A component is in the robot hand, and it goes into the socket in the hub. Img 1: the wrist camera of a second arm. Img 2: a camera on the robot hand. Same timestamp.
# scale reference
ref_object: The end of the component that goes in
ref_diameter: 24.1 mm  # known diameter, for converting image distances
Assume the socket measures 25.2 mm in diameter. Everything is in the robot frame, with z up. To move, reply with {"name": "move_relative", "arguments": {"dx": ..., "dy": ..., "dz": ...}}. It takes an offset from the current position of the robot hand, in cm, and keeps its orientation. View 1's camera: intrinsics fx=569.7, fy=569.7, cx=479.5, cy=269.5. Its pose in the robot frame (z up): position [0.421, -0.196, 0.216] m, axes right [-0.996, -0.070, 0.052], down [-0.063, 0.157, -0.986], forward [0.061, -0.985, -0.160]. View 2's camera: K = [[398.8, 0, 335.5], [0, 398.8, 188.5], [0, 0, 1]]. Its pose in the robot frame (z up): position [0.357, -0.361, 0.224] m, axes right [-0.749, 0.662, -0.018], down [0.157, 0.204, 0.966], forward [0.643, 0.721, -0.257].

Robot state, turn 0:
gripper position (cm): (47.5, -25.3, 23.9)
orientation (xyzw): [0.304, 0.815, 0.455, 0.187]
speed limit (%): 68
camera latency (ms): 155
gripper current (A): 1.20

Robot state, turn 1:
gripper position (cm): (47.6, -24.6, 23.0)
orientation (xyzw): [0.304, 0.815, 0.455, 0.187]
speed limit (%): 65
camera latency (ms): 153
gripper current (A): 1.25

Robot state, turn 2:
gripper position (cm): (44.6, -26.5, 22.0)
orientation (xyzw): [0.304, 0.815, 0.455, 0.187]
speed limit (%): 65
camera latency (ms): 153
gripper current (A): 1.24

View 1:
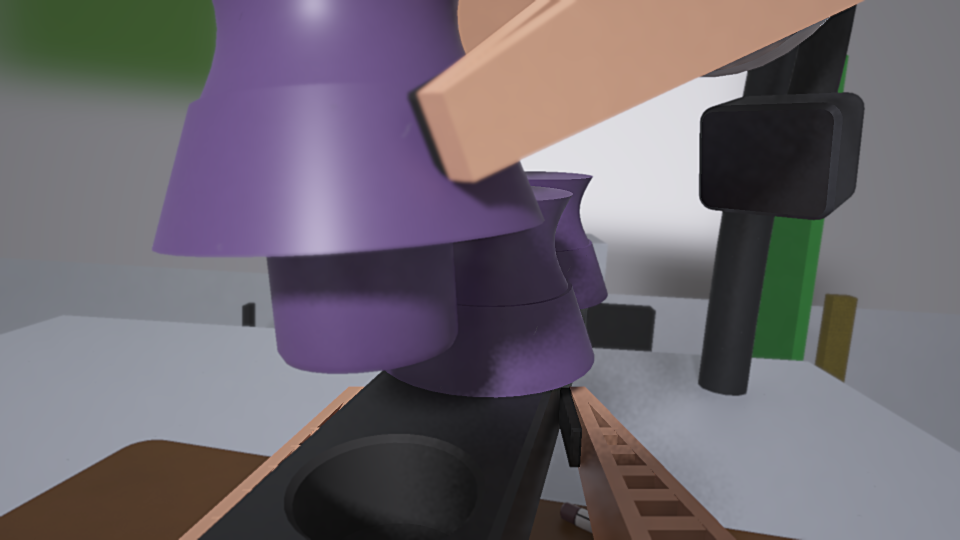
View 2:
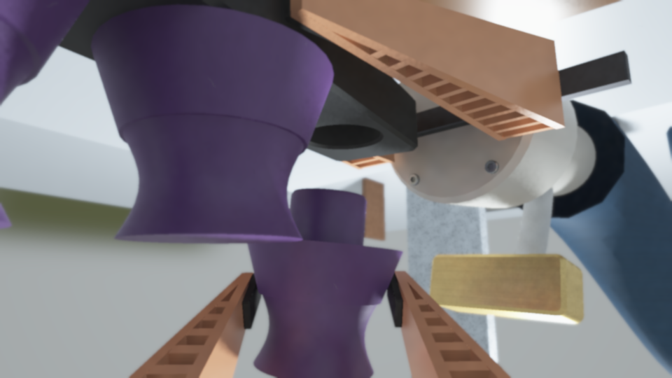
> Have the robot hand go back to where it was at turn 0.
{"name": "move_relative", "arguments": {"dx": 2.9, "dy": 1.2, "dz": 1.9}}
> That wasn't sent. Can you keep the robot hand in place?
{"name": "move_relative", "arguments": {"dx": 0.0, "dy": 0.0, "dz": 0.0}}
